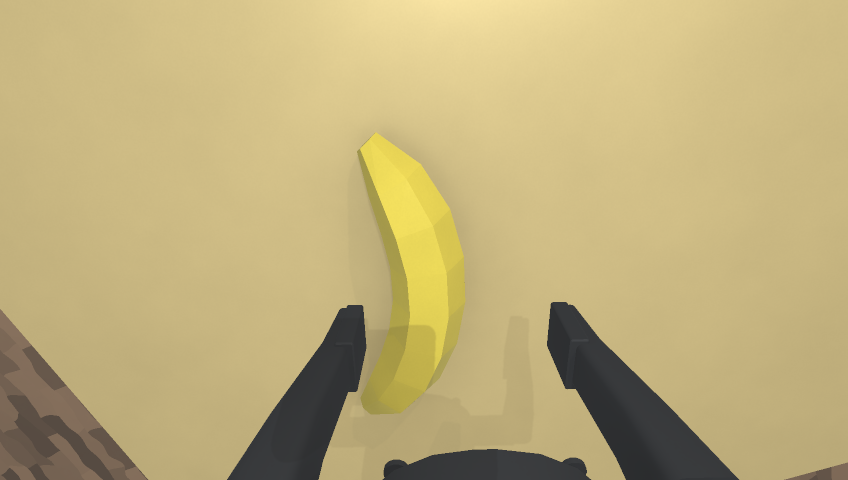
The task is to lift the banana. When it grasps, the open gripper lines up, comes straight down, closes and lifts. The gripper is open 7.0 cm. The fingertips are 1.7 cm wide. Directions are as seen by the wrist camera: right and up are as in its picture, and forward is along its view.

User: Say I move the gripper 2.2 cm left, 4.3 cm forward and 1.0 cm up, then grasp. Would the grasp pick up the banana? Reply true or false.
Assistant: true

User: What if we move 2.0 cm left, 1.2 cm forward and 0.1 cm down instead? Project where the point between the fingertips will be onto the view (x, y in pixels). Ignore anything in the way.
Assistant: (406, 323)

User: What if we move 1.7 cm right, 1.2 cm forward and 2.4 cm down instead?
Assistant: (497, 378)

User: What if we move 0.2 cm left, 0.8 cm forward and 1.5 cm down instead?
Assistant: (450, 358)

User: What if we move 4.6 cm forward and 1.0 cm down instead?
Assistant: (449, 327)

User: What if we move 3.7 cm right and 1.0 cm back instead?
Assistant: (561, 330)

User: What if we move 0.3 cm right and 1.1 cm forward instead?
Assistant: (462, 320)
